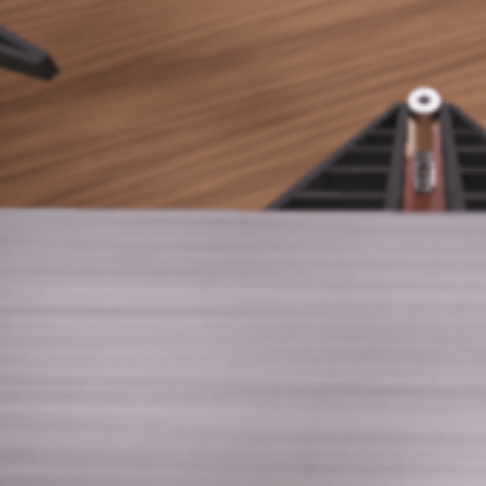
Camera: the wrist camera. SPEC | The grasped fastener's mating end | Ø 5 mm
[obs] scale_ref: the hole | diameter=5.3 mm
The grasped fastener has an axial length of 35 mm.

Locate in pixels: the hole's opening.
(423, 185)

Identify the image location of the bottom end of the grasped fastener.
(423, 185)

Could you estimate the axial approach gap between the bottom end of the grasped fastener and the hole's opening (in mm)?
1

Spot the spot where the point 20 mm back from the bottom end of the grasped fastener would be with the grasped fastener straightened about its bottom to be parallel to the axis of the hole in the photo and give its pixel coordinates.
(424, 139)

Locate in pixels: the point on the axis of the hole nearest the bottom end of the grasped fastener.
(423, 183)

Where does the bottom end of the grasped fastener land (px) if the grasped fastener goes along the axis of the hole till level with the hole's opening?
(423, 188)
